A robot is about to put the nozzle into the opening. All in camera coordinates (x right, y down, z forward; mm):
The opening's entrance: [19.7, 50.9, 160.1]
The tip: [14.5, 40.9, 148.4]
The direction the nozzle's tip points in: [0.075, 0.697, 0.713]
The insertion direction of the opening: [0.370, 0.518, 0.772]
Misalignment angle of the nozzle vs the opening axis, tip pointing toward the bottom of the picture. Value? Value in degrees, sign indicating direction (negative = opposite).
+10

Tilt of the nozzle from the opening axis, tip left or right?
Left

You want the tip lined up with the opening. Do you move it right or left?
Left

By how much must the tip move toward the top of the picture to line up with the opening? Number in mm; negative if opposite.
-1.7
